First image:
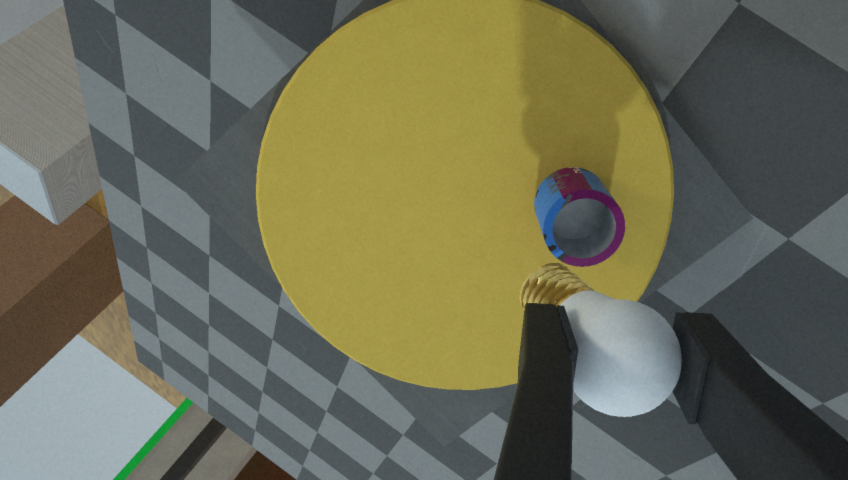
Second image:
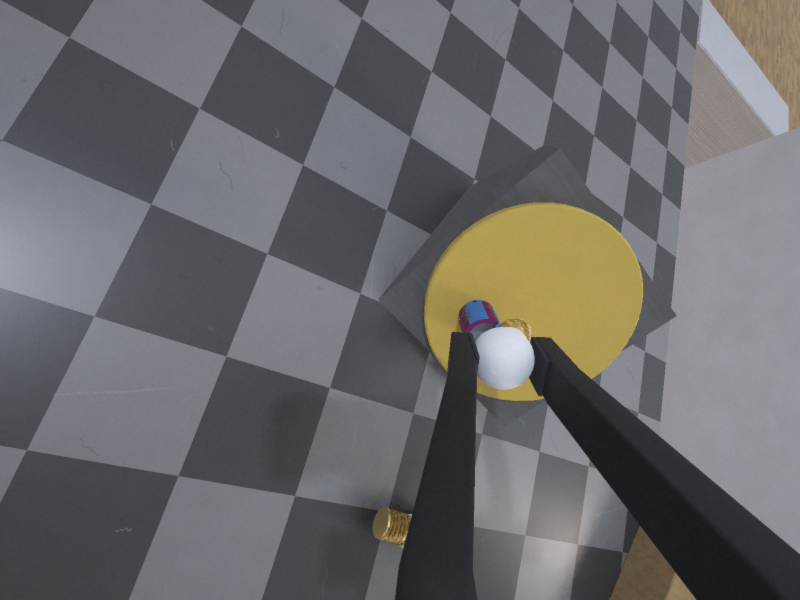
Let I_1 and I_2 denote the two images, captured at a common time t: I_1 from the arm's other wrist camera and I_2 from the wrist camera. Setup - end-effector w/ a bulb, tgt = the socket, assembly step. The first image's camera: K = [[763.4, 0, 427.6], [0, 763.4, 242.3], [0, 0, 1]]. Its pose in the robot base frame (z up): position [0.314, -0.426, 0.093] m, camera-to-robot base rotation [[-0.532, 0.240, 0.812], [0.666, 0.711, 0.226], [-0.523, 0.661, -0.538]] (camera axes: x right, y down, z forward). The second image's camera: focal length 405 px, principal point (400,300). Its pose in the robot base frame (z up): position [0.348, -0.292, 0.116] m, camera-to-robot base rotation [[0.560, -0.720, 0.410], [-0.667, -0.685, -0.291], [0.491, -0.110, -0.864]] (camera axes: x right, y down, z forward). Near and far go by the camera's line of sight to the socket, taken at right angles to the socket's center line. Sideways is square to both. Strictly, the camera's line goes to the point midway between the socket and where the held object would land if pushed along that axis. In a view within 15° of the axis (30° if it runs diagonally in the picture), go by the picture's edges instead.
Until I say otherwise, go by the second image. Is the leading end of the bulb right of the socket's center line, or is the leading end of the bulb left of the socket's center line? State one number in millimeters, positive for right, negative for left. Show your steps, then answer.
Leading end at (515,332), socket at (484,337)
Gap along the axis ≈ 11.5 mm
Pushed straight in, it lands at (508,318)
Its miss has a component of 29.8 px right
Scale that way ≈ 2.58 px/mm
Offset = 29.8 / 2.58 = 11.6 mm
Answer: +11.6
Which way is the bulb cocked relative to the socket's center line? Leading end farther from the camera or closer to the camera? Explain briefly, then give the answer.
Leading end at (515,332)
30 mm back along its center line: (498,365)
If it were straight, that would be at (541,380)
The difference has a component of 23.8 px closer to the camera
At about 2.8 px/mm, that's 23.8 / 2.8 = 8.5 mm
Its tail end leans asin(8.5 / 30) = 16° that way, so its leading end points farther from the camera
Answer: farther
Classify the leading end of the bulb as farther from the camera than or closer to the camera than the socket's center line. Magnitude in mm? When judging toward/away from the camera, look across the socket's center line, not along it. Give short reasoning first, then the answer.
The second image: leading end at (515,332), socket at (484,337)
The first image: leading end at (545,289), socket at (584,228)
Let g be the gap along the axis, d the offset away from the second image's camera, and s the offset to the right in the second image
s ≈ 11.5 mm
In the second image it looks 1.9 mm out along the axis: 0.51 g + 0.86 d - 0.06 s = 1.9
In the first image it looks 7.1 mm out along the axis: 0.35 g - 0.94 d - 0.04 s = 7.1
Solving: g = 11.5 mm, d = -3.8 mm
Answer: closer, 3.8 mm
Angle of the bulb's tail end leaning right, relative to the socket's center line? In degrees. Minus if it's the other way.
-19
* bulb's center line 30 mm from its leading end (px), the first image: (641,375)
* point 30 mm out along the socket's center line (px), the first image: (613,285)
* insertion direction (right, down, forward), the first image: [0.03, -0.33, 0.94]
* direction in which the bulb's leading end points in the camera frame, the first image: [-0.38, -0.41, 0.83]
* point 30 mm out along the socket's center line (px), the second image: (500,381)
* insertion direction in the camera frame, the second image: [0.01, -0.40, 0.92]
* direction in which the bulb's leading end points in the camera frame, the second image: [0.42, -0.26, 0.87]
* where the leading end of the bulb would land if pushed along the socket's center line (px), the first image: (539,267)
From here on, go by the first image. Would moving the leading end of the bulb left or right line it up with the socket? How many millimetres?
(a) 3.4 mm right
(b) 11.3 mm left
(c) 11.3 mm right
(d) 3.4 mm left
c
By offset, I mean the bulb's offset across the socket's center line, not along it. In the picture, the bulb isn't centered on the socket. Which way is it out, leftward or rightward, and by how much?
Leftward, 11.3 mm
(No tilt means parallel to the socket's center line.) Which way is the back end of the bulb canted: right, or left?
It's canted right.
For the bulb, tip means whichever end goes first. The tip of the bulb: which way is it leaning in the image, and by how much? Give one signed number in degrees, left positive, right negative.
20°
